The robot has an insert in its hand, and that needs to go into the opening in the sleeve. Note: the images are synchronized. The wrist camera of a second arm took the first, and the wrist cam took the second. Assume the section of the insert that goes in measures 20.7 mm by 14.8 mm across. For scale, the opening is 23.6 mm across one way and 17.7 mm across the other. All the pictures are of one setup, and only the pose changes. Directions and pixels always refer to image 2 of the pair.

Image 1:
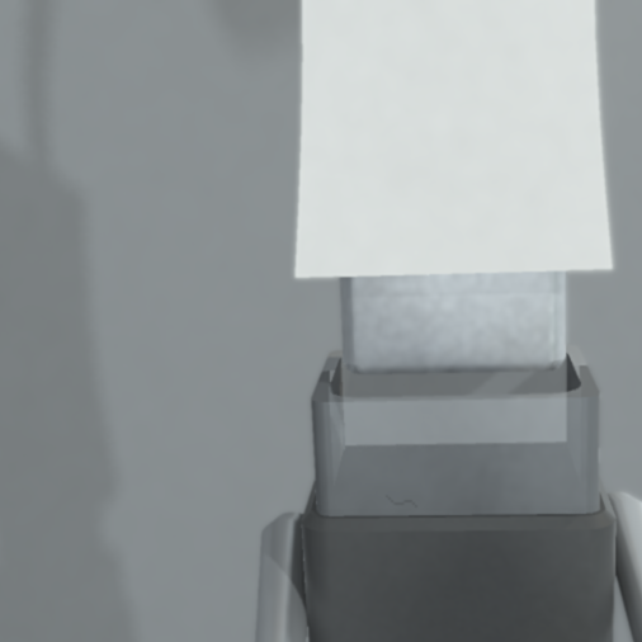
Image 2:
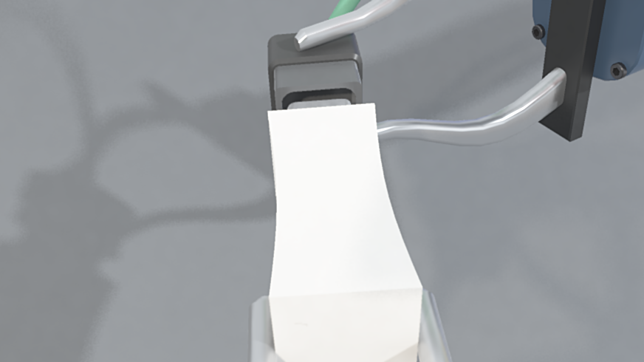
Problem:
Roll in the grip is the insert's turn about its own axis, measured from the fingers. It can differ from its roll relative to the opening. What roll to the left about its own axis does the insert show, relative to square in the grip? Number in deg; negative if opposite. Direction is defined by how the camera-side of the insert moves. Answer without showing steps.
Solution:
0
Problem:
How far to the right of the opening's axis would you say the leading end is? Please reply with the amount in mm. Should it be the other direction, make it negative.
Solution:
-0.1
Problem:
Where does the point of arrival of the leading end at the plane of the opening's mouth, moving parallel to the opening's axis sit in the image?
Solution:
[319, 132]
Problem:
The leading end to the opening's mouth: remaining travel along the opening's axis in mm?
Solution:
1.6 mm

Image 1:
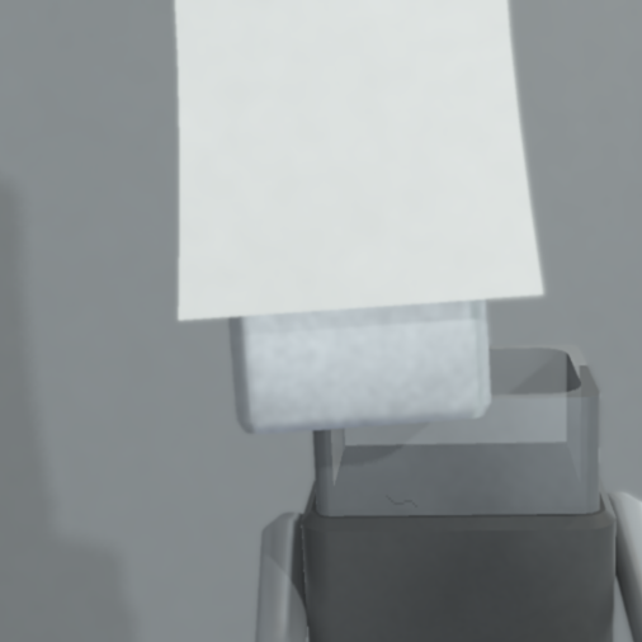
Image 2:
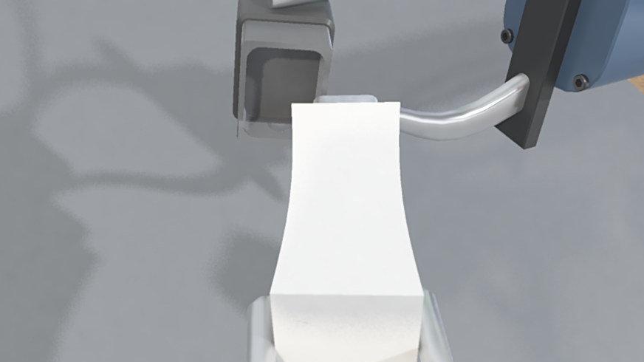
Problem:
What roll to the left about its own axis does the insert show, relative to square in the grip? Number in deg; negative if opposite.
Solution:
-1
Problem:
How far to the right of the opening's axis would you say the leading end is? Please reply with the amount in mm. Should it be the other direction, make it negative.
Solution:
13.8
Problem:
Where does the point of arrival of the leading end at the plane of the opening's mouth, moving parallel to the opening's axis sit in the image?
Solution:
[344, 129]
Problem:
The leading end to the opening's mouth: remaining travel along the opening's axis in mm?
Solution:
0.9 mm
